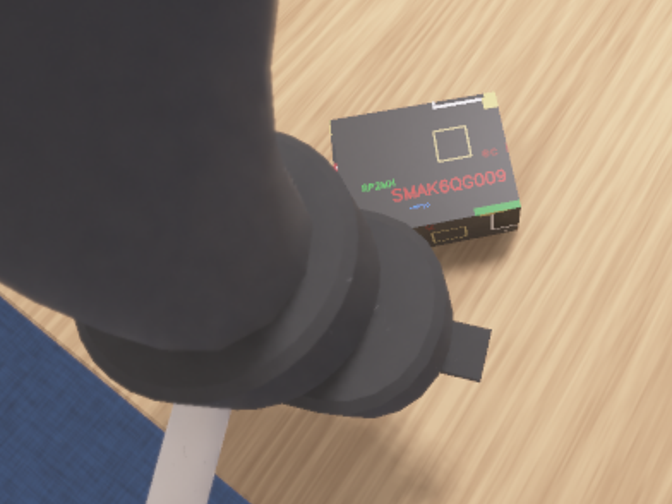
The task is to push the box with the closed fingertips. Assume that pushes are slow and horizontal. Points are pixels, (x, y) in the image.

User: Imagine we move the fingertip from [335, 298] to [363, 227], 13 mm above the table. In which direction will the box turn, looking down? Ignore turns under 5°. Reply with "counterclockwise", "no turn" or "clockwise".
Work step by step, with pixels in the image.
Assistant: In the image, it goes mostly up.
The center of mass is at [425, 176]. Projected to the push's height, it's at [426, 180].
The push's line passes left of the center of mass.
Pushing up, left of the center of mass, turns it clockwise.
Answer: clockwise
